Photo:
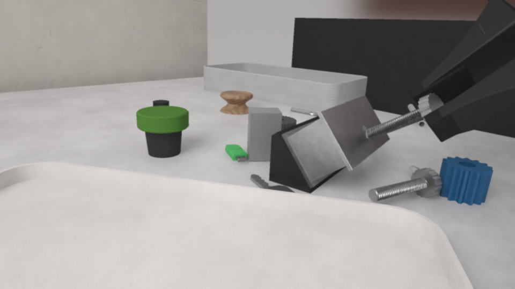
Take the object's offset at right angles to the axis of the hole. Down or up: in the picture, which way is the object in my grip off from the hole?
down
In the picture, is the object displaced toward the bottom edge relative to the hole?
Yes
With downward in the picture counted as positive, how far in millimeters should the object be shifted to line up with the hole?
-3 mm
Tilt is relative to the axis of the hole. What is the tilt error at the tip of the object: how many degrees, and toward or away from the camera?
12° away from the camera
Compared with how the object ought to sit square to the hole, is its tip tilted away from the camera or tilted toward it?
Away from the camera
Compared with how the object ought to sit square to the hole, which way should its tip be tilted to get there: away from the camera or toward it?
Toward it
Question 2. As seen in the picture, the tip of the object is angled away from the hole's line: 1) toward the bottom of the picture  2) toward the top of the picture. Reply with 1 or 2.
2
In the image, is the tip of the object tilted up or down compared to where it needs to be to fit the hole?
up
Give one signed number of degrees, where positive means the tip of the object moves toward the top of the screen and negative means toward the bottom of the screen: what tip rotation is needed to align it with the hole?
-4
